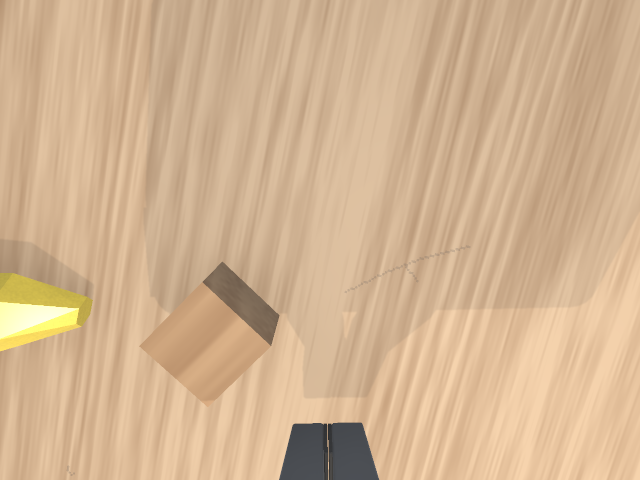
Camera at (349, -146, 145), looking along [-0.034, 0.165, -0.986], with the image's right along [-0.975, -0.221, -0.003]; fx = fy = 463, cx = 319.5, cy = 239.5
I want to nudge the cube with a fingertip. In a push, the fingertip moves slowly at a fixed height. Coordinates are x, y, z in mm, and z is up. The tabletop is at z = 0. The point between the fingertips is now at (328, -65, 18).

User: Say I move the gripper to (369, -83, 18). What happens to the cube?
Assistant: It slides, and turns clockwise by about 45° (seen from above).
